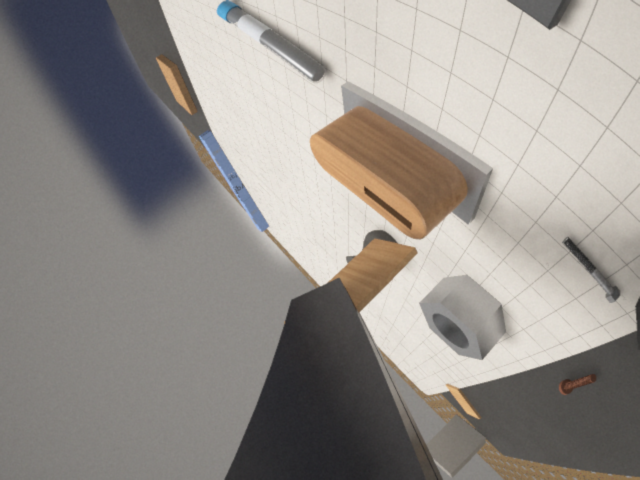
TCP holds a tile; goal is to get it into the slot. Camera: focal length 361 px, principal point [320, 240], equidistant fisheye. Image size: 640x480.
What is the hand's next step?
Tilt the tile's back end 2.3° toward the top of the picture and 3.3° to the far side, pivoting on its tip. Turn it 37.2° clockwise, as seen from its back end. Shift the tile 1.2 cm toward the top of the picture and 0.1 cm to the far side. Then push it straight in.

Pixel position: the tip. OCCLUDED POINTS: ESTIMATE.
[395, 244]

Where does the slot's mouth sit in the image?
[387, 207]

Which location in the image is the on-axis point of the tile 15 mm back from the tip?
[365, 274]

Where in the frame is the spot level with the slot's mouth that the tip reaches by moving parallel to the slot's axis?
[409, 231]

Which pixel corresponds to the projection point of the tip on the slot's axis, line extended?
[372, 219]
